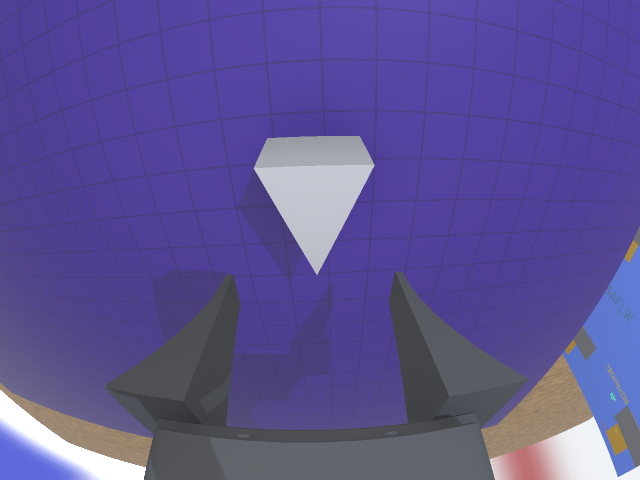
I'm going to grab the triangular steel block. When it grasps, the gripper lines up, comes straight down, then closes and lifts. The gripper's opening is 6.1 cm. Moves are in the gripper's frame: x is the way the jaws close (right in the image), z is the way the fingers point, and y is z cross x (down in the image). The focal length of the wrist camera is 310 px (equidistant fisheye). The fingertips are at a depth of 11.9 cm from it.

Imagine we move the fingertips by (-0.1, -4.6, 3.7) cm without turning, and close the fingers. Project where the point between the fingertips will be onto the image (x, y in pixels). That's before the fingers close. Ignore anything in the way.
(309, 143)

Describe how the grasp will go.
It's held firmly, and lifts cleanly.

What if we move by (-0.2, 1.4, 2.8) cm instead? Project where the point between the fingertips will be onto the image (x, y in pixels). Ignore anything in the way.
(309, 270)

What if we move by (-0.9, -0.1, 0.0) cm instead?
(291, 287)
